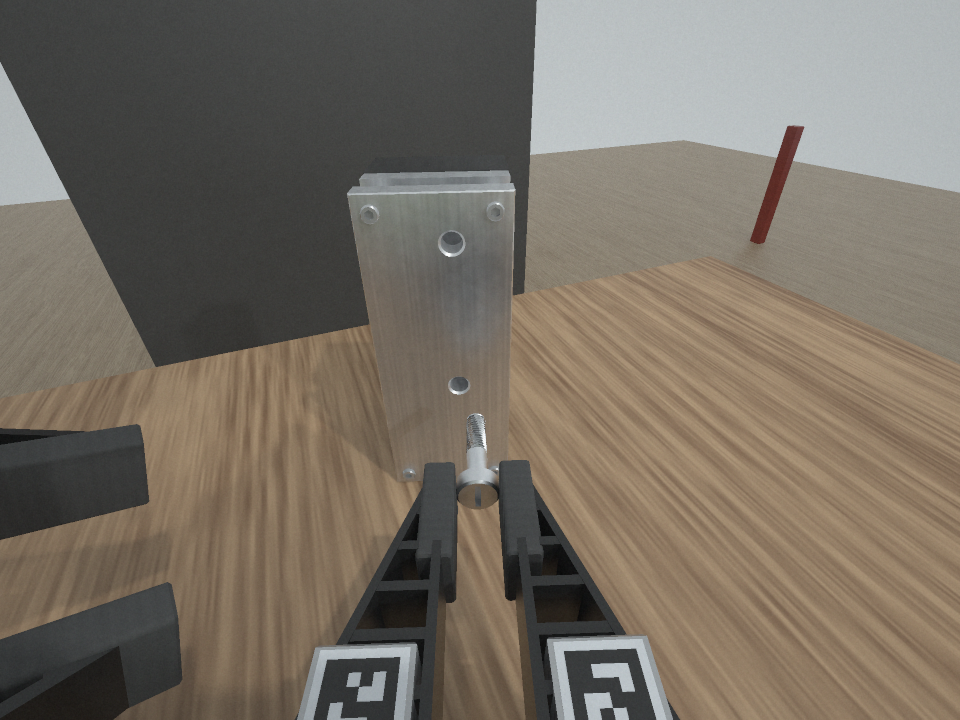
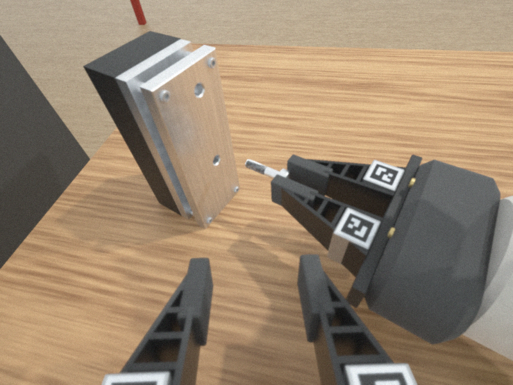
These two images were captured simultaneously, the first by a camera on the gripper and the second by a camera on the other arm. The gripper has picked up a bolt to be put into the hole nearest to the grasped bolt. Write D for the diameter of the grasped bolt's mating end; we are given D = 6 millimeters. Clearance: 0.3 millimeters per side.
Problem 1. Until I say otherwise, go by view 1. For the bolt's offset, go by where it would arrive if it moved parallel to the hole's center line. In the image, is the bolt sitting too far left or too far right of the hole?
Right
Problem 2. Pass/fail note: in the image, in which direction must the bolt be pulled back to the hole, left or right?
Left
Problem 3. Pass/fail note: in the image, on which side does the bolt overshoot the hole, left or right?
Right
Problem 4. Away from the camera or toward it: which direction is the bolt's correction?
Away from the camera.
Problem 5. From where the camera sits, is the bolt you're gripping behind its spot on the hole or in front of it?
In front
